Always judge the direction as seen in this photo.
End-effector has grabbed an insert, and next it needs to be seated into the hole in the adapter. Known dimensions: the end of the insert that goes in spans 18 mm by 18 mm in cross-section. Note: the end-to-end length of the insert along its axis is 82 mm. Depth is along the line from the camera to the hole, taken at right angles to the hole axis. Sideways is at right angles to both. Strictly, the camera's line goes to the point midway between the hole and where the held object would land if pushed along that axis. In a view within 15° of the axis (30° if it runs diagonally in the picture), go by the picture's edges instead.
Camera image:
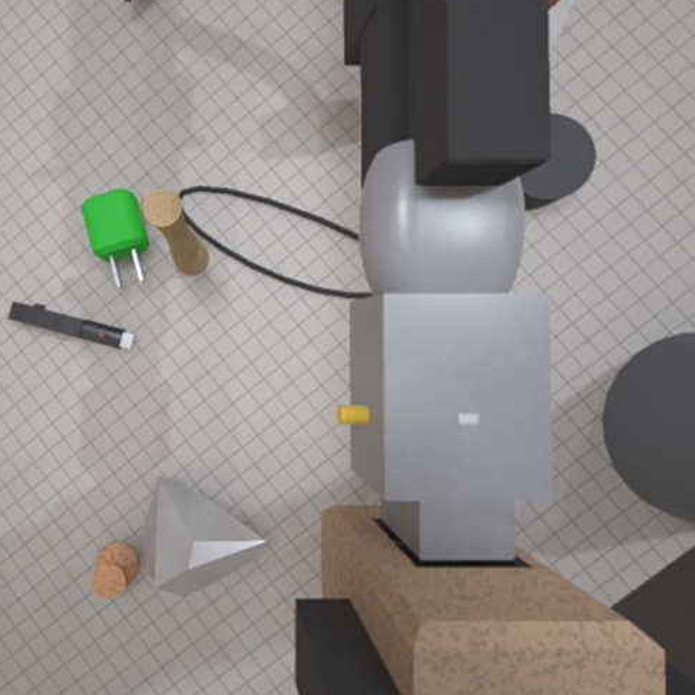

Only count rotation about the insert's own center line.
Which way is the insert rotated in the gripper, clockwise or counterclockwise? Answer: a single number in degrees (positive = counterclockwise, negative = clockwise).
0
